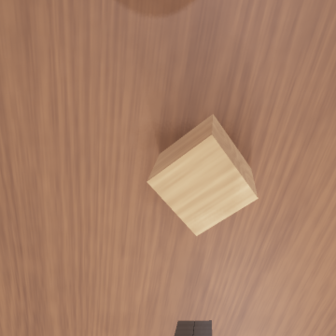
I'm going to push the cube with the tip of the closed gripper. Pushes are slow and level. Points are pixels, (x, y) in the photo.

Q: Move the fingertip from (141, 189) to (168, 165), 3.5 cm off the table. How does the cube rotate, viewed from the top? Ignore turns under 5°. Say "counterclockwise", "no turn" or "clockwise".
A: clockwise
